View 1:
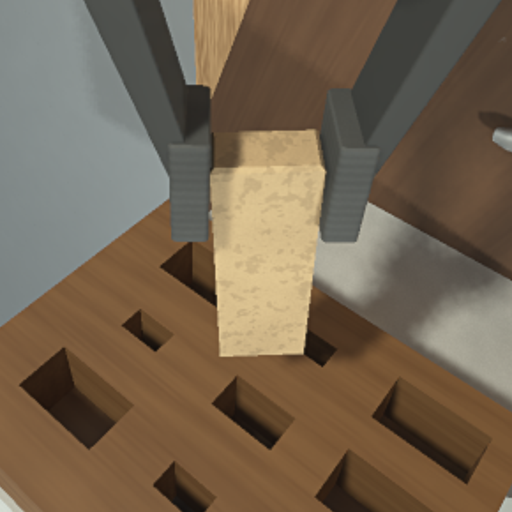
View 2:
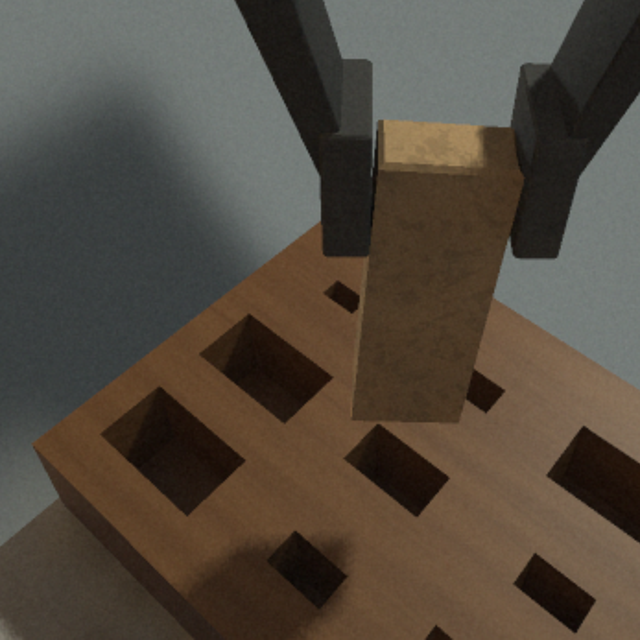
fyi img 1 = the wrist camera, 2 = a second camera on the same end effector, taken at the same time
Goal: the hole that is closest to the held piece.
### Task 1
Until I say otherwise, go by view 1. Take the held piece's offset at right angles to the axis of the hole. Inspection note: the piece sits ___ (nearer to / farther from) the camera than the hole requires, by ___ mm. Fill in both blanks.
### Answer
Farther from, 3.8 mm

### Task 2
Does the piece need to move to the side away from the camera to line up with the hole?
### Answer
No

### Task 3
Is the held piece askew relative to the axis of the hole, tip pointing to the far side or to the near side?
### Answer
Far side

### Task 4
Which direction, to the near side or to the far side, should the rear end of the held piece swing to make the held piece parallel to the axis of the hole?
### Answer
Far side

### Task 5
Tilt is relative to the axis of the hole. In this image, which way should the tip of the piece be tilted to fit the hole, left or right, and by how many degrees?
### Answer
Left, 3 degrees

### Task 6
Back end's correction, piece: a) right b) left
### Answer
a

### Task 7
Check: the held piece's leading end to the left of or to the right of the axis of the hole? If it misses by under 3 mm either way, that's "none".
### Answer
none

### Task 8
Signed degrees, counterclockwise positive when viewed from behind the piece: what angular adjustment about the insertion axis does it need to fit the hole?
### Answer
-41

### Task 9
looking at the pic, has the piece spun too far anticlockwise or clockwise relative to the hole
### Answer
anticlockwise
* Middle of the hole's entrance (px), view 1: (253, 411)
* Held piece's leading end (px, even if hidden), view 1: (260, 337)
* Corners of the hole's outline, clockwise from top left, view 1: (237, 374), (295, 418), (270, 450), (210, 403)
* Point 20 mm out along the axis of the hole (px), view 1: (256, 383)
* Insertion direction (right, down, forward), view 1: [-0.05, 0.71, 0.70]
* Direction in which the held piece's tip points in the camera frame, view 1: [0.00, 0.69, 0.72]
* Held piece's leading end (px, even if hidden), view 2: (404, 399)
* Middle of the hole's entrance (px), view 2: (396, 468)
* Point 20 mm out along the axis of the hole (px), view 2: (399, 432)
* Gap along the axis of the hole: 42.3 mm
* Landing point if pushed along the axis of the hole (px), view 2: (396, 480)
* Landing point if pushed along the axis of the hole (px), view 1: (252, 401)
